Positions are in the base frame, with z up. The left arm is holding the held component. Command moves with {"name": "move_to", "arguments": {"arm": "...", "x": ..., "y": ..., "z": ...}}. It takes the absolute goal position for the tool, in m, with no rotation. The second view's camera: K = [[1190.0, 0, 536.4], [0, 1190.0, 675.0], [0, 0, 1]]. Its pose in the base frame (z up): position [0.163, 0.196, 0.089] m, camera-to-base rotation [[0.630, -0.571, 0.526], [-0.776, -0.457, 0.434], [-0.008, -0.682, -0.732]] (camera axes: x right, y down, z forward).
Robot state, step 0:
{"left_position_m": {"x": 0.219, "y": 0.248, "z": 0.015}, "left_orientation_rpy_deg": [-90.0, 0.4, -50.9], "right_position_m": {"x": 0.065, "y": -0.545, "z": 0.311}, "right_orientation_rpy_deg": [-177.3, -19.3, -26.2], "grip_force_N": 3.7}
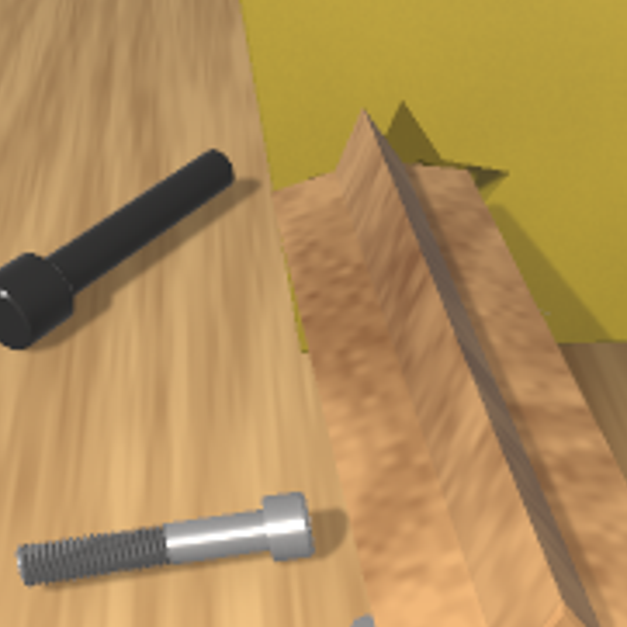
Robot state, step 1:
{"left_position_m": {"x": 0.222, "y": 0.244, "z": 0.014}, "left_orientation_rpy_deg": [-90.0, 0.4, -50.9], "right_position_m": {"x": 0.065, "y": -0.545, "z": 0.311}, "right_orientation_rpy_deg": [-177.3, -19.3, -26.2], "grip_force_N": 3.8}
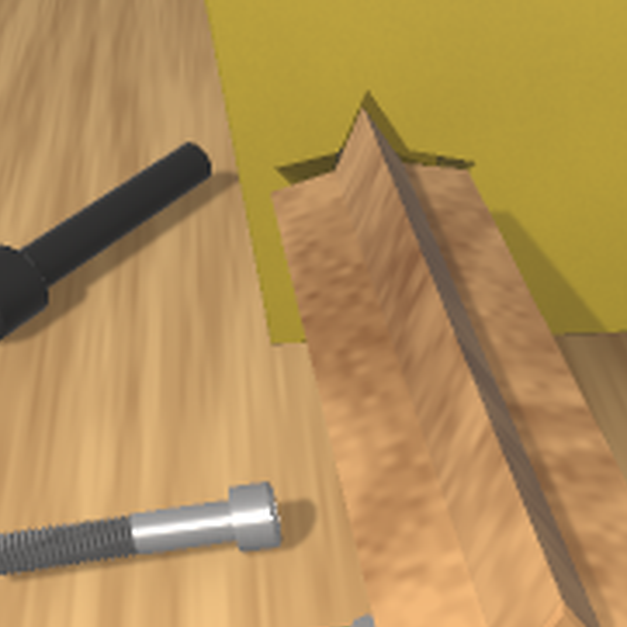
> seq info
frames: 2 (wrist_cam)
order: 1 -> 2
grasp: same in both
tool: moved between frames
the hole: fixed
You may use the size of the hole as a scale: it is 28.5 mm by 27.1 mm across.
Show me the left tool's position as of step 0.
{"x": 0.219, "y": 0.248, "z": 0.015}
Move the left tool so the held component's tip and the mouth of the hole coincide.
{"name": "move_to", "arguments": {"arm": "left", "x": 0.230, "y": 0.251, "z": 0.011}}
